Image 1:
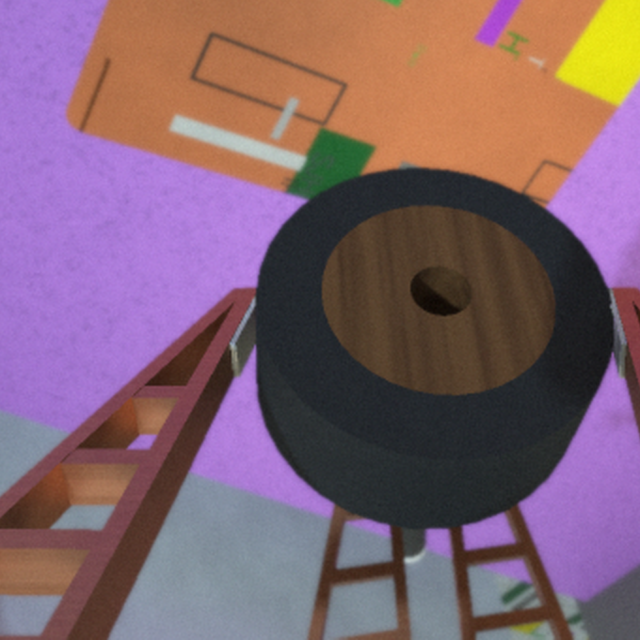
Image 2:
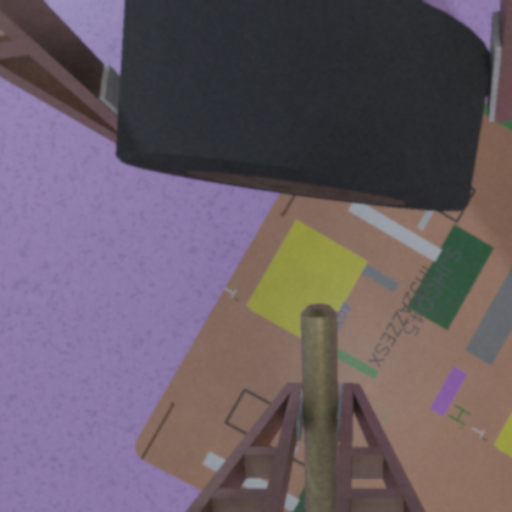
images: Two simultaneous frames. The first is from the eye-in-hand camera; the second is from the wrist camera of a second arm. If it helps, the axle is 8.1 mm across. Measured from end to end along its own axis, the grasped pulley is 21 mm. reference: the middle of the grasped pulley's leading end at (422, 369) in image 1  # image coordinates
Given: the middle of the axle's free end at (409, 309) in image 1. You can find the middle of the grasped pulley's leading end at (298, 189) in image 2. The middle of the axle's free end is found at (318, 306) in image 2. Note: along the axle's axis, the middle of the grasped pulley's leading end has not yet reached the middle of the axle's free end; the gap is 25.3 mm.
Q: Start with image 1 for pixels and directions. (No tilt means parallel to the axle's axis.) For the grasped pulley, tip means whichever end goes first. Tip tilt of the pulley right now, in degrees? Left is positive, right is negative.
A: +7.1°

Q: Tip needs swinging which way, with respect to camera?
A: Away from the camera.

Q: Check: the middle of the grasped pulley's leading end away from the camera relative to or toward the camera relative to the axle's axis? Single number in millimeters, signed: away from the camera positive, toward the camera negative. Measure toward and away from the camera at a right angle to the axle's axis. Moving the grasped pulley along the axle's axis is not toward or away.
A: -27.1

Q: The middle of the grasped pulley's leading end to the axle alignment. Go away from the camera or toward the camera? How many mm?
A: away, 27.1 mm
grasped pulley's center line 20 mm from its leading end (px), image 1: (440, 293)
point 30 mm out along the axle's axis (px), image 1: (409, 221)
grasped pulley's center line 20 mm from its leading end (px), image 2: (313, 56)
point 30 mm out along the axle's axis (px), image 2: (316, 164)
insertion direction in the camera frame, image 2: [0.00, 0.97, 0.23]
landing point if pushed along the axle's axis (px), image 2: (302, 343)
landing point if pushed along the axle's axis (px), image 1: (420, 434)

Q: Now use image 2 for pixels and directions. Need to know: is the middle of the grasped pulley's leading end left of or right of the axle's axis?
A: left

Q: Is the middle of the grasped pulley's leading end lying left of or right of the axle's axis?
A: left
